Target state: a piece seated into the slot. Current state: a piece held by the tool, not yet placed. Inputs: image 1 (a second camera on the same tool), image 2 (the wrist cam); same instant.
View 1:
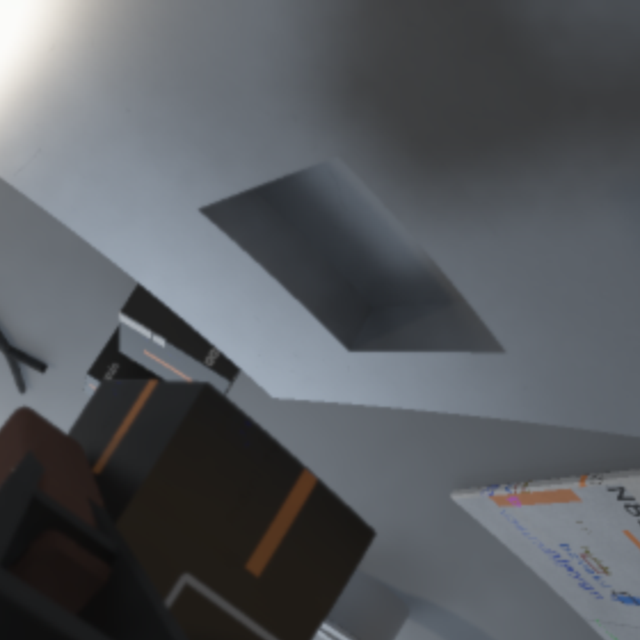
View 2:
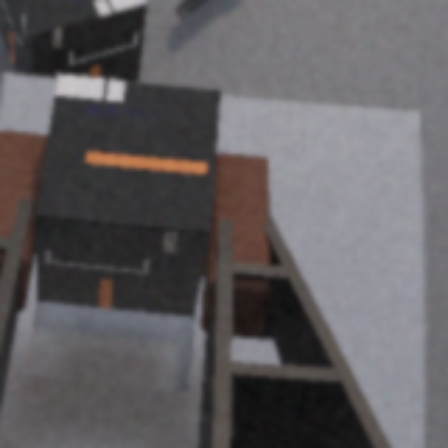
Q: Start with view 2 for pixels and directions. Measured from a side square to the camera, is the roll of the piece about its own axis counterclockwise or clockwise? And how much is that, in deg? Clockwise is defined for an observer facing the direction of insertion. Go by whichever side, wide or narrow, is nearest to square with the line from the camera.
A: Clockwise, 1°
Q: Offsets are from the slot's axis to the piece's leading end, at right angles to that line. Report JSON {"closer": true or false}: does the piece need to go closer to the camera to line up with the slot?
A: {"closer": true}
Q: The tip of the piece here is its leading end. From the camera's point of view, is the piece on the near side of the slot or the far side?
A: The far side.
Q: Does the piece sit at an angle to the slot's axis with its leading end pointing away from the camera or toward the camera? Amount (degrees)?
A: 0°
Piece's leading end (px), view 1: (234,447)
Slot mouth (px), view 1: (346,271)
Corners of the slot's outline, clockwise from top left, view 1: (196,209), (338,156), (507,353), (348,351)
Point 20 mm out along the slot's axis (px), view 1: (238,454)
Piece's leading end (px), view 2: (123,242)
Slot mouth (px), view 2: (115,311)
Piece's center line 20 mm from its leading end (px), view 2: (130,166)
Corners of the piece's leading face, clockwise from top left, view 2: (57,170), (205,184), (193,318), (37,302)
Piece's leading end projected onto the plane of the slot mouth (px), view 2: (116,303)
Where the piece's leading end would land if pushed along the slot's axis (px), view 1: (338,273)
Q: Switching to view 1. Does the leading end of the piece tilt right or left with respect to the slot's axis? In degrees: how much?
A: Left, 1°
